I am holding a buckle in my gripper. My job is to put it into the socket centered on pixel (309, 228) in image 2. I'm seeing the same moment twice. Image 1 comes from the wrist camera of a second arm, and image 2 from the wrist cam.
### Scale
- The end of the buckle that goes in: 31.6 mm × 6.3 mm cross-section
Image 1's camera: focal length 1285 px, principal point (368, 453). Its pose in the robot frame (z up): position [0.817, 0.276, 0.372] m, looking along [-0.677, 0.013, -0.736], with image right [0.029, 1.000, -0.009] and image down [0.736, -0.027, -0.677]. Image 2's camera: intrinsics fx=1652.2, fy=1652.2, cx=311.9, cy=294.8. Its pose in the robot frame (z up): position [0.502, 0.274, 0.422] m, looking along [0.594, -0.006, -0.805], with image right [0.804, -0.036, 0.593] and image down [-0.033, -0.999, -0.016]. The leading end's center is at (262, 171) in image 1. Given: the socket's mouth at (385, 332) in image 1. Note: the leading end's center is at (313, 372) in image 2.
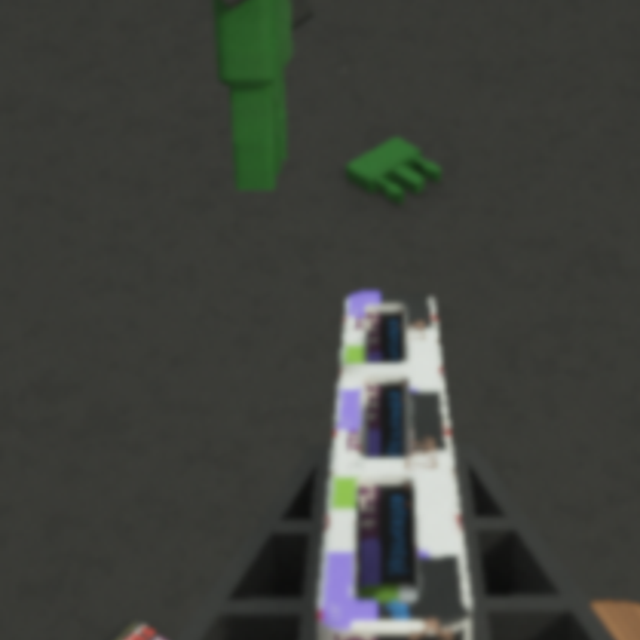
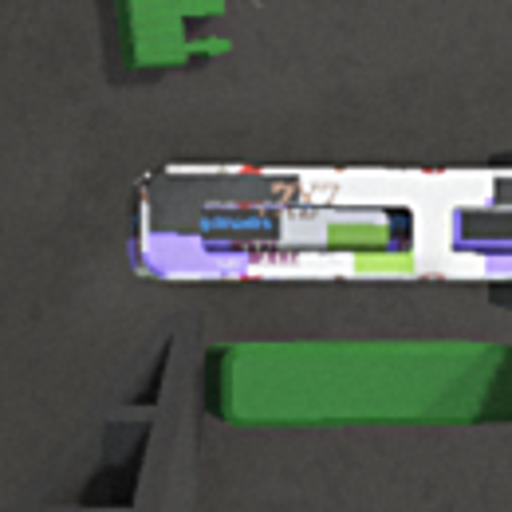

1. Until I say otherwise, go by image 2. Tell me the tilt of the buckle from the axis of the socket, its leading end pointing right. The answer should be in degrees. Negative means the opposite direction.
0

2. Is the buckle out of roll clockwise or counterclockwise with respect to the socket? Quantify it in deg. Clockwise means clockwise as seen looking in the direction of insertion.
0°

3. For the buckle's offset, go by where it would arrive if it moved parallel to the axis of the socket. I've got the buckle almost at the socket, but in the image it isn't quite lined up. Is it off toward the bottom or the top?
bottom

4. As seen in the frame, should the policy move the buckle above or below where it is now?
Above
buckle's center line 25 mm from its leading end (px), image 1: (254, 16)
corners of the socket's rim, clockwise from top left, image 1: (364, 304), (406, 304), (409, 363), (361, 364)
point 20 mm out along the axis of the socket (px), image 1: (383, 218)
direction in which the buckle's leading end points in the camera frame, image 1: [0.02, 0.92, 0.40]
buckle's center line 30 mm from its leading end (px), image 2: (369, 384)
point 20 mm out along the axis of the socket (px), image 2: (340, 223)
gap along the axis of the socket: 27 mm
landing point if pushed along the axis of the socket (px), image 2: (274, 364)
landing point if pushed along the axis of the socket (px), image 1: (270, 324)
